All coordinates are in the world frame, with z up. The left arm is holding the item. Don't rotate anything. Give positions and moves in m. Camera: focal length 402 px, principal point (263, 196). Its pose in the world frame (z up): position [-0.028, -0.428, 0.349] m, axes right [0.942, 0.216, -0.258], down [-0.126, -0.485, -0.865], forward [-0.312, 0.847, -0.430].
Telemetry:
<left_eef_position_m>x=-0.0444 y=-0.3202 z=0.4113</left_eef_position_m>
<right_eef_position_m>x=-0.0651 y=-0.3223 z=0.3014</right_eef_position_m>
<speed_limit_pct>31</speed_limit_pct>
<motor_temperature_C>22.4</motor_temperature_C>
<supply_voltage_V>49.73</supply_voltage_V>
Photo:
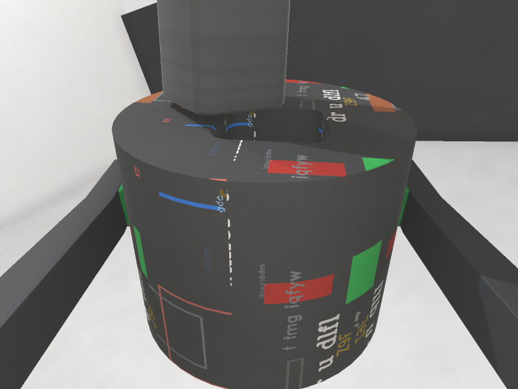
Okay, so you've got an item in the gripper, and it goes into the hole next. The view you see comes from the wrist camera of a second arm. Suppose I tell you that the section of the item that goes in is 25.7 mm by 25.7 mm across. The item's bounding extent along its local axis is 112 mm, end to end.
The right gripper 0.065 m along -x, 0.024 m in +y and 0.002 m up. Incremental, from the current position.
x=-0.0650 y=0.0240 z=0.0020

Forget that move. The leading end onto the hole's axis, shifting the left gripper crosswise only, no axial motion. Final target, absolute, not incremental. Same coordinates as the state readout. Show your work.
Now at x=-0.0444 y=-0.3202 z=0.4113
Move by x=0.0143 y=-0.0068 z=-0.0041
x: -0.0444 + 0.0143 = -0.0301
y: -0.3202 - 0.0068 = -0.3270
z: 0.4113 - 0.0041 = 0.4072
=> x=-0.0301 y=-0.3270 z=0.4072
